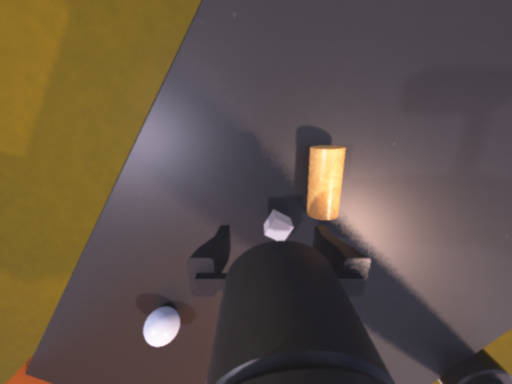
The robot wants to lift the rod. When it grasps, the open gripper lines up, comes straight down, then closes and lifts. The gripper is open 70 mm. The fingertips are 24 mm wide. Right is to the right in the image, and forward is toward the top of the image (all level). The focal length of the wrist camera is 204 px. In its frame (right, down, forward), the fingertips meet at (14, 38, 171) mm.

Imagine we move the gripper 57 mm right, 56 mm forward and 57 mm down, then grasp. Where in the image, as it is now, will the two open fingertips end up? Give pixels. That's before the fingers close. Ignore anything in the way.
(290, 159) and (359, 159)

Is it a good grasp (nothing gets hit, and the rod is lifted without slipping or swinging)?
Yes

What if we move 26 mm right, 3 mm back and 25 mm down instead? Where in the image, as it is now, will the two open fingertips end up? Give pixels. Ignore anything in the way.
(260, 225) and (332, 226)

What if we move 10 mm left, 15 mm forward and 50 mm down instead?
(225, 199) and (292, 199)

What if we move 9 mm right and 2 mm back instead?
(241, 239) and (324, 240)

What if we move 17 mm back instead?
(231, 254) and (311, 254)

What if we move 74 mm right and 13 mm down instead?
(313, 229) and (390, 229)

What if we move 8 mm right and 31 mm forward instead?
(239, 203) and (327, 203)

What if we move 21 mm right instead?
(255, 237) and (338, 237)
